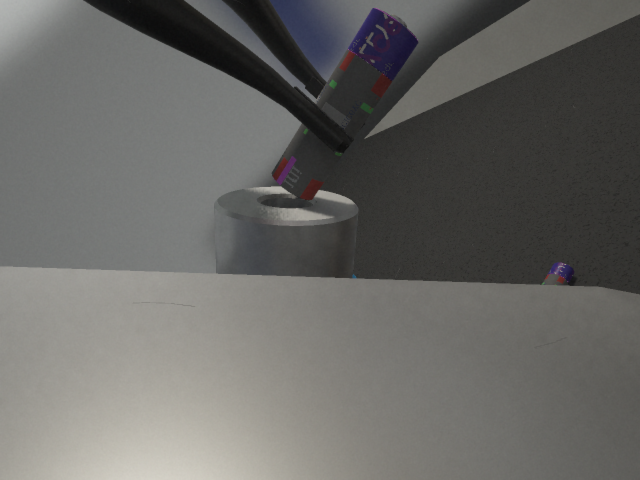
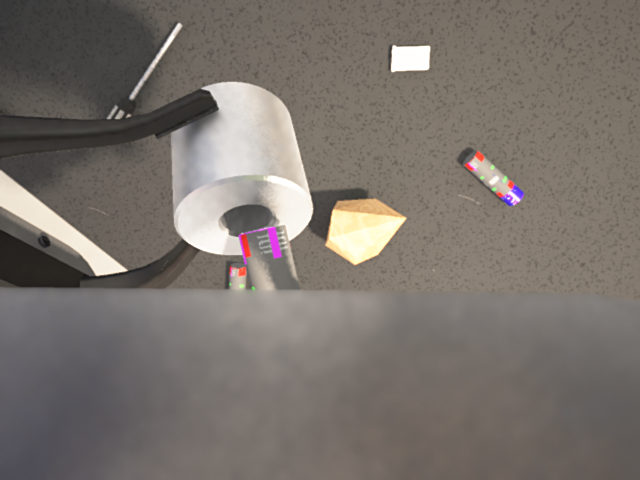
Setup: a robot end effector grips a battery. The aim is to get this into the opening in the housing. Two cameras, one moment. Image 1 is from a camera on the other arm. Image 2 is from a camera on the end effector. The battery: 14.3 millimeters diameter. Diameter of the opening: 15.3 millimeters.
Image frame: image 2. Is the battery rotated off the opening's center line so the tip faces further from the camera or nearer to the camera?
Nearer
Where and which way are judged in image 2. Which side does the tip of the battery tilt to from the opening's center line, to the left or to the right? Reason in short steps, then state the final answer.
Tip at [261, 229]
10 mm back along its center line: [269, 262]
If it were straight, that would be at [266, 258]
The difference has a component of 2.3 px to the right
At about 3.45 px/mm, that's 2.3 / 3.45 = 0.7 mm
Its tail end leans asin(0.7 / 10) = 4° that way, so its tip points to the left
So: Left
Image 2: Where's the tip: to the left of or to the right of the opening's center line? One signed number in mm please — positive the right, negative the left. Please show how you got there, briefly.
Tip at [261, 229], opening at [247, 221]
Gap along the axis ≈ 3.5 mm
Pushed straight in, it lands at [260, 219]
Its miss has a component of 12.5 px to the right
Scale that way ≈ 3.35 px/mm
Offset = 12.5 / 3.35 = 3.7 mm
So: +3.7
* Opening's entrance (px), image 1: [287, 200]
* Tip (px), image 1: [292, 186]
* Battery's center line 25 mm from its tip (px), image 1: [339, 112]
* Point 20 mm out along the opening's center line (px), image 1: [289, 128]
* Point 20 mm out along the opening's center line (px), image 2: [256, 281]
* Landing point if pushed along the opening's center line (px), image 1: [291, 197]
